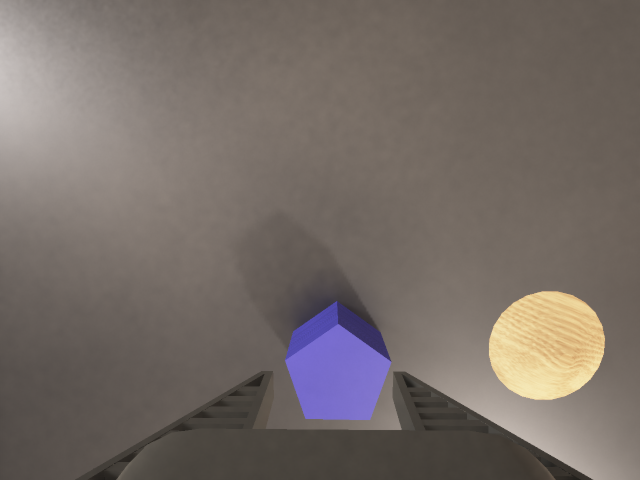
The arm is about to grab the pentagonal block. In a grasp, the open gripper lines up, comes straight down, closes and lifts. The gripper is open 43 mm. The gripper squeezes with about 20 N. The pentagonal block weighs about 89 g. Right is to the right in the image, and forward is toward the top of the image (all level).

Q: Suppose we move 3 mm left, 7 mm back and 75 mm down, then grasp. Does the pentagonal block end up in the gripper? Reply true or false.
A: false

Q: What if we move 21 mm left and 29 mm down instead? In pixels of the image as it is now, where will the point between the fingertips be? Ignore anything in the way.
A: (285, 349)

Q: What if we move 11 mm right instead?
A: (364, 384)

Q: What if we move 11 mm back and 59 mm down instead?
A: (331, 345)

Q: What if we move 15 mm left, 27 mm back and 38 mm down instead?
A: (300, 394)

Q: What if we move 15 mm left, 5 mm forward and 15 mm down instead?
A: (294, 352)

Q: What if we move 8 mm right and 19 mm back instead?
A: (354, 434)

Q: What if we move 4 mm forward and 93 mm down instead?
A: (332, 300)

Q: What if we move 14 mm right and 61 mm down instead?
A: (358, 325)
